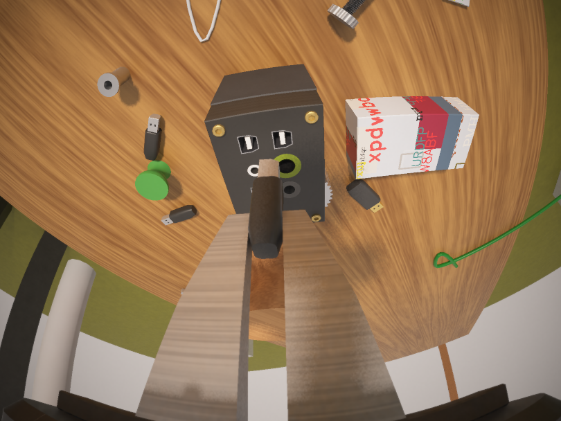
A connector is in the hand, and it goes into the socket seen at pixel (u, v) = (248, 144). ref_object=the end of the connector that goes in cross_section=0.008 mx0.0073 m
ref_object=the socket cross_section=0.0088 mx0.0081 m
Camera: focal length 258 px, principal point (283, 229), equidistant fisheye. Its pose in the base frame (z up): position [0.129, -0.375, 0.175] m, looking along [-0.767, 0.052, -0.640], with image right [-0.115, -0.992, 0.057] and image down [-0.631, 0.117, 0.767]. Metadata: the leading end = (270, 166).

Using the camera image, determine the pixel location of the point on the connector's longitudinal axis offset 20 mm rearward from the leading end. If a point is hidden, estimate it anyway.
(267, 204)
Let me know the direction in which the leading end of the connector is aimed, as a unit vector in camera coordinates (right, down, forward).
[0.01, -0.81, 0.59]
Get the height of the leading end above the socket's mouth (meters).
0.0201
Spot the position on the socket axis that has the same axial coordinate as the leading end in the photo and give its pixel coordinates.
(246, 170)
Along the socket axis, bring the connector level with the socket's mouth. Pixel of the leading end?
(269, 140)
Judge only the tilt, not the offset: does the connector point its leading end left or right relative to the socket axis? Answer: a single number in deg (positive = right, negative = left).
3.2
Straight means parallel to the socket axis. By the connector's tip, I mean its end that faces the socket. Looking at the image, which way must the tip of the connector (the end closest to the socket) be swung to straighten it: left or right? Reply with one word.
left
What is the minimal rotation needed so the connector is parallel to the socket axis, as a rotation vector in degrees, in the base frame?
[4, 3, 0]
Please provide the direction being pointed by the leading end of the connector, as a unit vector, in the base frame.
[0.06, -0.07, -1.00]
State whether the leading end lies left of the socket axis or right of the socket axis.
right
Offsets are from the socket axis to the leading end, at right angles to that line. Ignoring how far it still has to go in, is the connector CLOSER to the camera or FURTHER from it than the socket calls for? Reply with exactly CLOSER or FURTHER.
CLOSER
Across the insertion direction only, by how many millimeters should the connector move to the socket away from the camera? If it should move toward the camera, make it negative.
+2.0 mm
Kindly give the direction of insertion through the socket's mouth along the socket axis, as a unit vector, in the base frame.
[0.00, 0.00, -1.00]
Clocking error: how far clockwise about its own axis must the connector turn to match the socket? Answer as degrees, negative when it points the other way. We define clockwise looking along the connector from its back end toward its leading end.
-2.6
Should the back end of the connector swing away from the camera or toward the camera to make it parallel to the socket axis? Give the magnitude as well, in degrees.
3.9° toward
